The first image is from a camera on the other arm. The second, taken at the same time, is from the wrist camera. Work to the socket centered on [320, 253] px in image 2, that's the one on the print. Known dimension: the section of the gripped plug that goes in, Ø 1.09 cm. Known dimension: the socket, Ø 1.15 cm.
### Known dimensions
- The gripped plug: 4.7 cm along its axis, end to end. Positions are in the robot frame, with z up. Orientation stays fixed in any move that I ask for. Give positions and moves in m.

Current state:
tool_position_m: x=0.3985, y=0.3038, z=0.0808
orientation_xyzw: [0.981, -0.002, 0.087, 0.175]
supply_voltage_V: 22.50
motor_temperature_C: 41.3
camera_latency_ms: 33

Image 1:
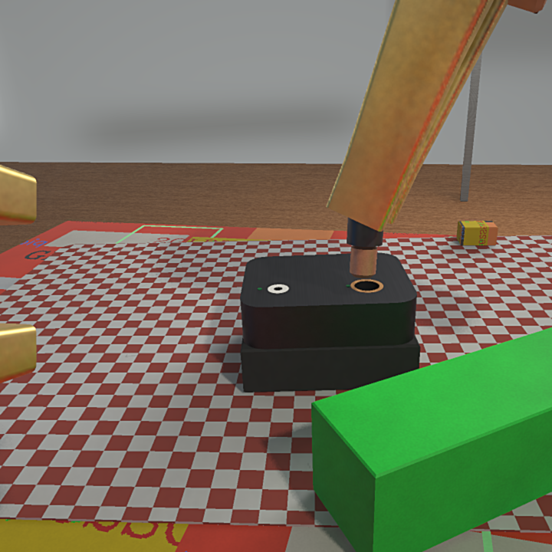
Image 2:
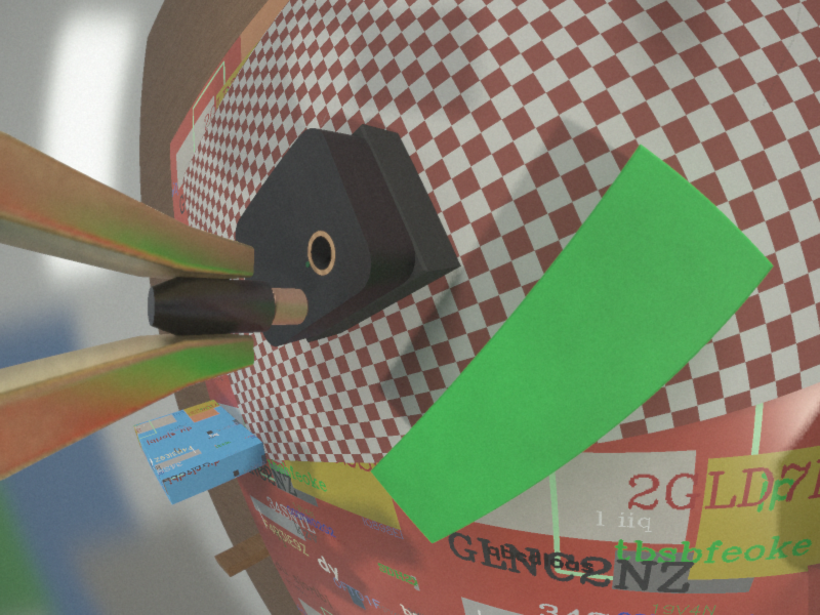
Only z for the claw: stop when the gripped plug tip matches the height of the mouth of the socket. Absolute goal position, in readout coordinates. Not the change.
x=0.3985, y=0.3038, z=0.0693
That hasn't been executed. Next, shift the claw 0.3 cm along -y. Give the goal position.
x=0.3985, y=0.3008, z=0.0808
